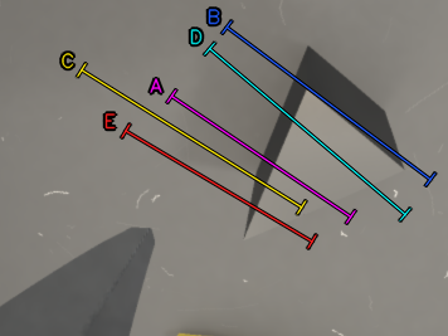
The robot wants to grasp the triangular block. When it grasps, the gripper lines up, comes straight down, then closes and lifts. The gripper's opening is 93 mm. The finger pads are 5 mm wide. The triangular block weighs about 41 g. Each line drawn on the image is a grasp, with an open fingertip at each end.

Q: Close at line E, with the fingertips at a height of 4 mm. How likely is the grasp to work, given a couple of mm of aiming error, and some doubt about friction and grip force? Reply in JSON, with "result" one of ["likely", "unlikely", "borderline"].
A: {"result": "unlikely"}
